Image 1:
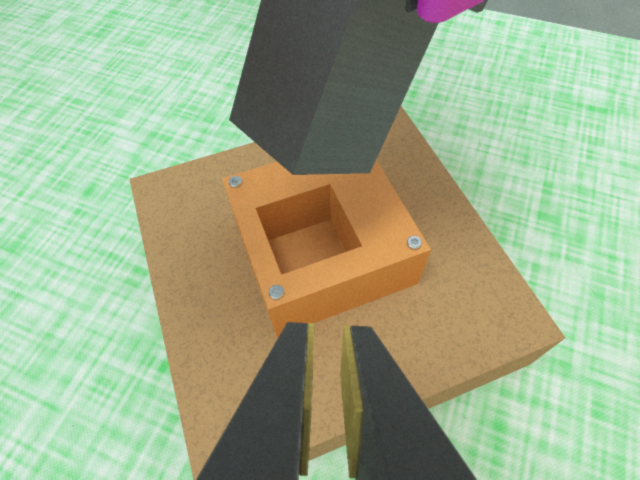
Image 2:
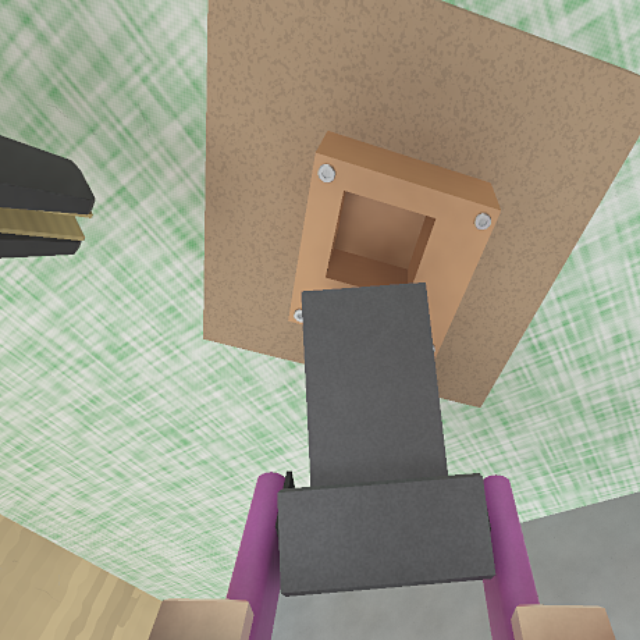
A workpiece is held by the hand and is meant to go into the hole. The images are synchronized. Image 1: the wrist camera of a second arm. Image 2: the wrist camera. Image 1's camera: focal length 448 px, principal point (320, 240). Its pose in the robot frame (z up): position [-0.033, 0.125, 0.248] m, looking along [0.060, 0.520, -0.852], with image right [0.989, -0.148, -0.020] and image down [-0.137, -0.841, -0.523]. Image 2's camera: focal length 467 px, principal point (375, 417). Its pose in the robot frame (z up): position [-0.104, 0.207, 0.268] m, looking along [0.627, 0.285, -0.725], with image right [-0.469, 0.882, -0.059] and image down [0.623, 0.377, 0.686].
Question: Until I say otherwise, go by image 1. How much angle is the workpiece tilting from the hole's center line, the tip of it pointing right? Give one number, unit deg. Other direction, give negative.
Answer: -23
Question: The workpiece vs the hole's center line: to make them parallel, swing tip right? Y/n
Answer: yes
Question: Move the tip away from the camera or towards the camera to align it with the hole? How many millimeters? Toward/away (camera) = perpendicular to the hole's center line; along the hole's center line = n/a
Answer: 2 mm away
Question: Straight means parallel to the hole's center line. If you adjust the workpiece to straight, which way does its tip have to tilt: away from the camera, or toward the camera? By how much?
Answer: Away from the camera, 26 degrees
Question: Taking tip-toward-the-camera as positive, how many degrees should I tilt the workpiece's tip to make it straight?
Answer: -26 degrees
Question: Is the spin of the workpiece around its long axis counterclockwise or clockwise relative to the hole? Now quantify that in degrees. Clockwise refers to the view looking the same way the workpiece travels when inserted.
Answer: 15° counterclockwise
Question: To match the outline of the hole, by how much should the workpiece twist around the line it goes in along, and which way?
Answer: Clockwise, 15°.
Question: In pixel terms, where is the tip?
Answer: (300, 147)
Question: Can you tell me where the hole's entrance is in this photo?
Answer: (307, 226)
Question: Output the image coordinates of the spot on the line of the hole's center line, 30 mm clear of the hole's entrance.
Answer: (303, 185)
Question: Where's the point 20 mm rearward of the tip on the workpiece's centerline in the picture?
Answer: (320, 92)
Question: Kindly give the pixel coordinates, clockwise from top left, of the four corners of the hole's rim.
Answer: (255, 207), (330, 183), (362, 246), (281, 274)
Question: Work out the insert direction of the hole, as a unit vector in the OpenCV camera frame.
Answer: [0.02, 0.52, 0.85]
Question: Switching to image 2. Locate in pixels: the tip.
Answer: (364, 314)
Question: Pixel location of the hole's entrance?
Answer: (377, 249)
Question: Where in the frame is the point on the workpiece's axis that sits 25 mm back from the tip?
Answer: (370, 385)
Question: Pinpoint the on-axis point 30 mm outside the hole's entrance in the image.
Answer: (373, 283)
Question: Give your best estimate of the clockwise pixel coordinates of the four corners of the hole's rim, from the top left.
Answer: (343, 190), (436, 218), (407, 300), (325, 277)
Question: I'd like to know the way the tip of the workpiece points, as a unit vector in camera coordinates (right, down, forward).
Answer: [-0.08, -0.97, 0.23]
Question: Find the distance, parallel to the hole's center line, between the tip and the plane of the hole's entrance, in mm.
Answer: 53 mm
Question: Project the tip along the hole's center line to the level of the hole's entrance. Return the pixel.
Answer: (374, 247)
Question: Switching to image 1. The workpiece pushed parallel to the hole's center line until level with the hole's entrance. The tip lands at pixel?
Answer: (307, 229)
